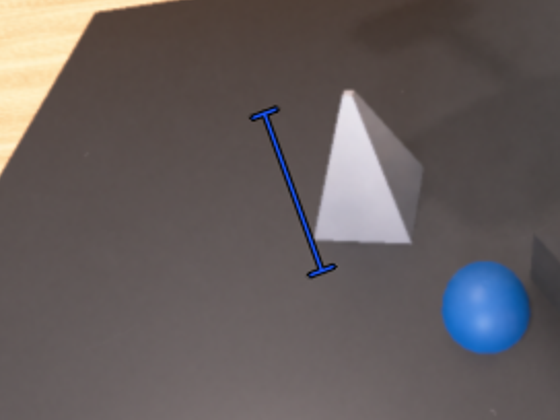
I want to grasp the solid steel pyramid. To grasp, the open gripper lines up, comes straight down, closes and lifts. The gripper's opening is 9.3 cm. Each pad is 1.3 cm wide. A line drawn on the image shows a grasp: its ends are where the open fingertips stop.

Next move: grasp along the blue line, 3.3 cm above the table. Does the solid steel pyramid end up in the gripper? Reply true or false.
false
